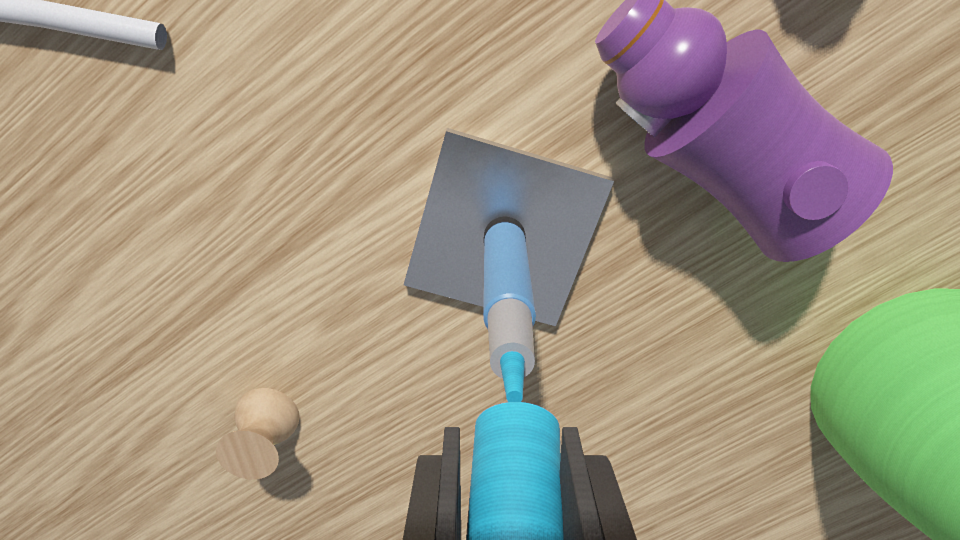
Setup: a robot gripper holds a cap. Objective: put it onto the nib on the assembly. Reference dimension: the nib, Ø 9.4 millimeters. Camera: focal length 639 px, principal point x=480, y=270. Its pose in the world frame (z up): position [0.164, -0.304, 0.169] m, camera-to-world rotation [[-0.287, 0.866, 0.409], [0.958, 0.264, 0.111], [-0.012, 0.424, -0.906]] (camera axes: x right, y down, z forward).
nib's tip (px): x=514, y=397
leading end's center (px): x=517, y=426
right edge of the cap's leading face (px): x=559, y=427
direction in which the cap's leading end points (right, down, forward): [0.06, -0.66, 0.75]
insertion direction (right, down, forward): [0.01, -0.42, 0.91]
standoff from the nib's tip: 8 mm
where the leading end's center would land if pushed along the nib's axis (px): x=515, y=397

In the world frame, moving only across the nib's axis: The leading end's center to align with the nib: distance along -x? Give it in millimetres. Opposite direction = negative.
0

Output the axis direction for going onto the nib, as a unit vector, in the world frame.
[0.00, 0.00, -1.00]

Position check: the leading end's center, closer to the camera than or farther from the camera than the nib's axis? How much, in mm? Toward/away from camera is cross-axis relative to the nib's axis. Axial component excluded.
0 mm

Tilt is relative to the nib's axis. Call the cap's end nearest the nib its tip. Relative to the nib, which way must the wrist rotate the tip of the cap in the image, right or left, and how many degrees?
Left, 4 degrees

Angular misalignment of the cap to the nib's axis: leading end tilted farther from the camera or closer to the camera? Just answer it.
closer

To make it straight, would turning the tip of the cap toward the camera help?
No

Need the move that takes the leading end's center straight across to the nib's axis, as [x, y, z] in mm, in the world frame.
[0.0, -0.2, 0.0]
